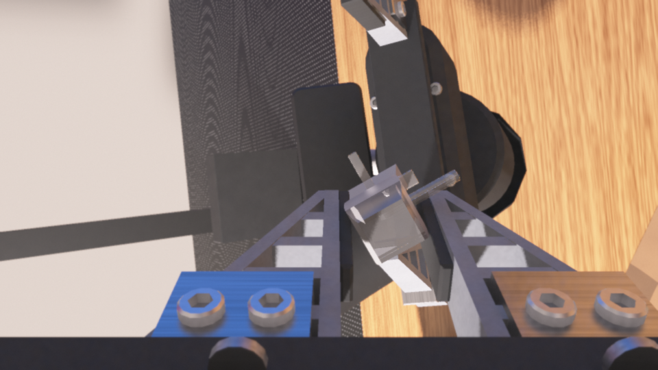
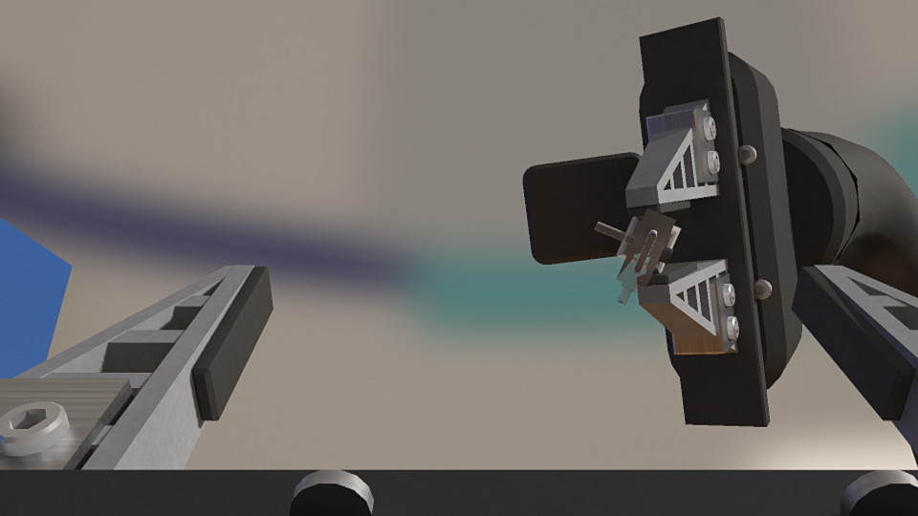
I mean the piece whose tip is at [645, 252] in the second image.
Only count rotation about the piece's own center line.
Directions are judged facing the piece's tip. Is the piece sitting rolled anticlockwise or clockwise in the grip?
Clockwise
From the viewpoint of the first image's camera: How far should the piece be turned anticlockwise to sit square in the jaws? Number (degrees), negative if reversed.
-29.9
